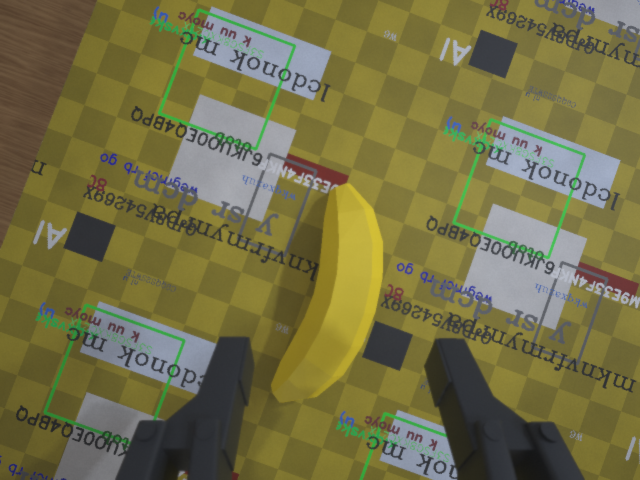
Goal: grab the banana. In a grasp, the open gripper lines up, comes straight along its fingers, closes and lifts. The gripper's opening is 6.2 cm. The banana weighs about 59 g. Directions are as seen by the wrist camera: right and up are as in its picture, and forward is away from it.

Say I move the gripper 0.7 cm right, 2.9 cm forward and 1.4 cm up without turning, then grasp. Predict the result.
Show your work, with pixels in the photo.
Open fingertips: [281, 297] and [423, 299]
Their height above the table: 3.7 cm
Way in: clear.
Between the pads: nothing. They close 0.4 cm short of it.
Answer: The fingers miss it, and close on air.

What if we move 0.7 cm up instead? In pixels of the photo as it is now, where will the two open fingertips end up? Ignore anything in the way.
[252, 330] and [429, 332]

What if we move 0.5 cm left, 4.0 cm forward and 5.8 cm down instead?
[258, 445] and [390, 446]

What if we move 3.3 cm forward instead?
[267, 326] and [404, 327]
